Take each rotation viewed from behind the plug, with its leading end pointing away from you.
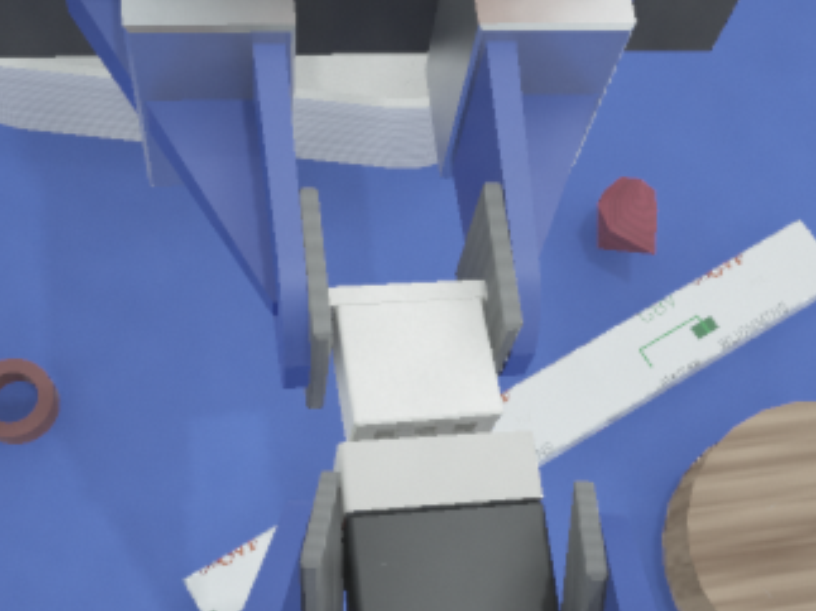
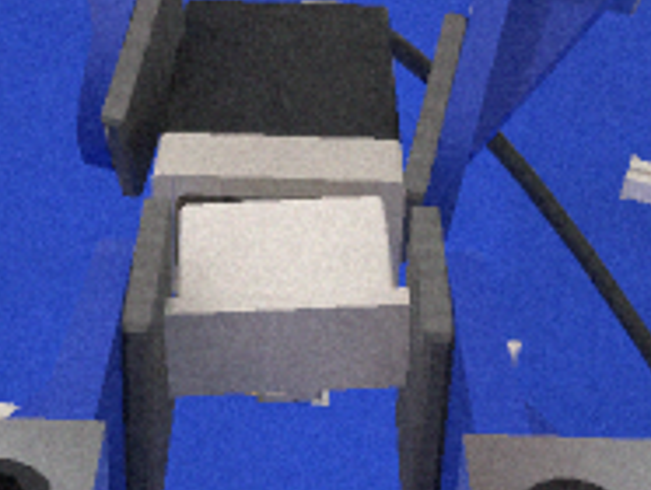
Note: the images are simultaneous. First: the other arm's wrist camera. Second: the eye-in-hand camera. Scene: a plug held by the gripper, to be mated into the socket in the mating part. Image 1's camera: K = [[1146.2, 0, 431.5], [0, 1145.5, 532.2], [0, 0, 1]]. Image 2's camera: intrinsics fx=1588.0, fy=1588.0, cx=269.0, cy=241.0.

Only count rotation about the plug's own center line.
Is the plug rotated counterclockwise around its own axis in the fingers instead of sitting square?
yes
